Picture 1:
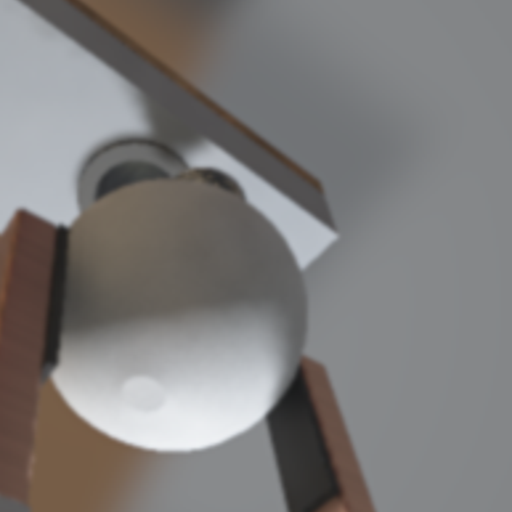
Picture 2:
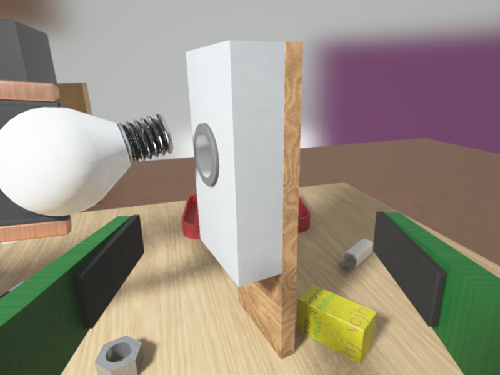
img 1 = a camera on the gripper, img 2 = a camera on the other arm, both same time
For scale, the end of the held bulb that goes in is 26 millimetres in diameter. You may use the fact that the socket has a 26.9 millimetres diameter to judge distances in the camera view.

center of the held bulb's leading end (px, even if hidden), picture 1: (204, 207)
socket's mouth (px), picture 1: (136, 199)
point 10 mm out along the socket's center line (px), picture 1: (134, 214)
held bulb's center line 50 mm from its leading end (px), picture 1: (177, 291)
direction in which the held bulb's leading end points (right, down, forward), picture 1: [0.24, -0.50, 0.83]
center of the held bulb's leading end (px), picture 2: (165, 133)
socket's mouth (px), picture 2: (203, 155)
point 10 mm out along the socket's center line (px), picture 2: (187, 157)
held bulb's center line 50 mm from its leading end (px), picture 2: (79, 156)
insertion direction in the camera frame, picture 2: [0.89, -0.16, 0.43]
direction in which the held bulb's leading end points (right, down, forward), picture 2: [0.86, -0.33, 0.39]
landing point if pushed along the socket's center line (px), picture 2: (193, 130)
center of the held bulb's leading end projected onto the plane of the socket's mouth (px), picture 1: (203, 180)

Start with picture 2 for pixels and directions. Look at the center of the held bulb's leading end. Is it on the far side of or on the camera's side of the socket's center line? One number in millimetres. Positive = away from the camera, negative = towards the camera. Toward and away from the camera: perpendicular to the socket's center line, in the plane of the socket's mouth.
15.2

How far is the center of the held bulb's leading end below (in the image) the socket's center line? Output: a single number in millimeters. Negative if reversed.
-15.7

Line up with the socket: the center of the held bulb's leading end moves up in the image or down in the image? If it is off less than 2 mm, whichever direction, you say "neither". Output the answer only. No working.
down

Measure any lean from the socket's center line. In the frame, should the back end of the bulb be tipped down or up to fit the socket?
up

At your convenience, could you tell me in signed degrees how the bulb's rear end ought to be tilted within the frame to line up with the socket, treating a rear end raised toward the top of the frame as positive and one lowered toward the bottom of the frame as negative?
+10°

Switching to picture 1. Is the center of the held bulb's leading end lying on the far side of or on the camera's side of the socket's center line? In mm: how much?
camera's side, 7.2 mm

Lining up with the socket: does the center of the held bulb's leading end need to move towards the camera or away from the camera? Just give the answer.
away
